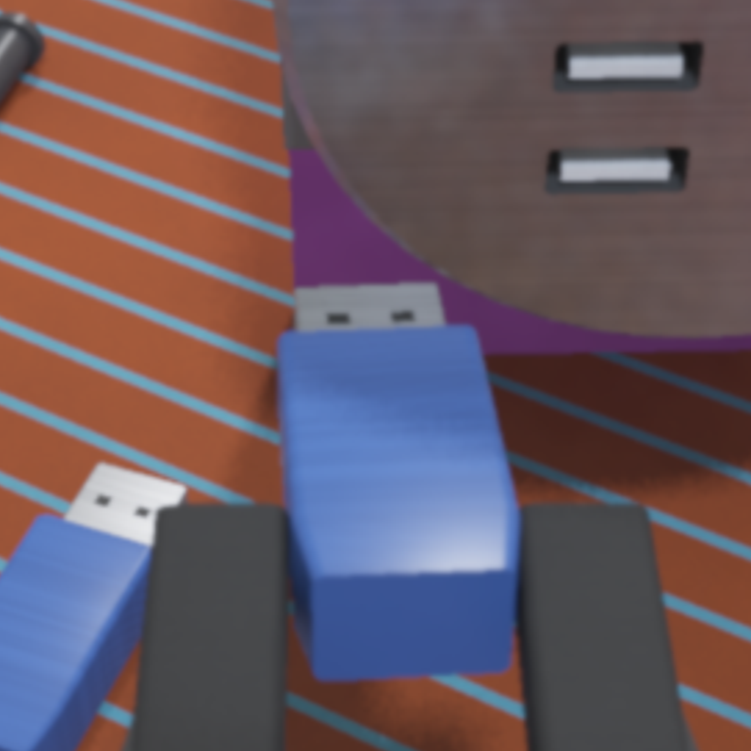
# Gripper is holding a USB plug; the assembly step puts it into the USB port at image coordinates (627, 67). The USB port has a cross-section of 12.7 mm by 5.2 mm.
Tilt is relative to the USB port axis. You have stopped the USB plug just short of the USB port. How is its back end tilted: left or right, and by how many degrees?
Right, 5°

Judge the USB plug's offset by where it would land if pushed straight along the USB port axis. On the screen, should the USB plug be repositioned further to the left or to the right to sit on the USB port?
It should be repositioned further to the right.

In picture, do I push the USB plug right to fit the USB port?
Yes

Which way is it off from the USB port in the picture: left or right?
Left

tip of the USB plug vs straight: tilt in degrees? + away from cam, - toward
+13°

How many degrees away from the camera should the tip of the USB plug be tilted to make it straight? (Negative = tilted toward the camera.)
-13°

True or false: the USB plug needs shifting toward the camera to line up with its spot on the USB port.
True
